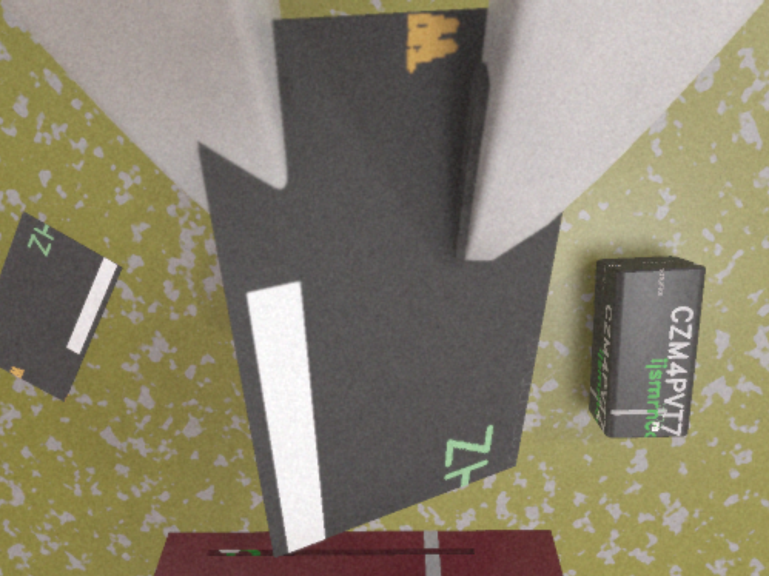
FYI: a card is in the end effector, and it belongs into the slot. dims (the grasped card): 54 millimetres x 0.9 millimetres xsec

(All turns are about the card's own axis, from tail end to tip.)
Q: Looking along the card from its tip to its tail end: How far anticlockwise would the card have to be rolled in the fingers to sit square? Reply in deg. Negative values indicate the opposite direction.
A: +25
